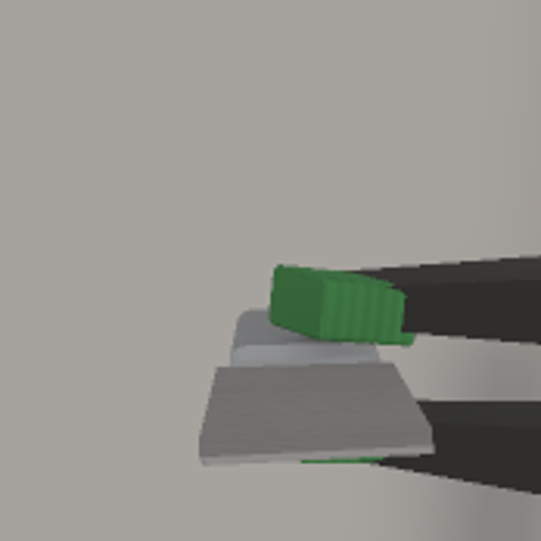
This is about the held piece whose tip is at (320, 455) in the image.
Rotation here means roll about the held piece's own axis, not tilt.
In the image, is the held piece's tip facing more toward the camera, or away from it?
Toward
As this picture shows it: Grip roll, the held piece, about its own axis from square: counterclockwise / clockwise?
Counterclockwise
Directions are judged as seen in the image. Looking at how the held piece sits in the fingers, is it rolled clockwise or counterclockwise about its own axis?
Counterclockwise
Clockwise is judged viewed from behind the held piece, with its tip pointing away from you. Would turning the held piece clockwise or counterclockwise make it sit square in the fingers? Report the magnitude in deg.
Counterclockwise, 8.9°
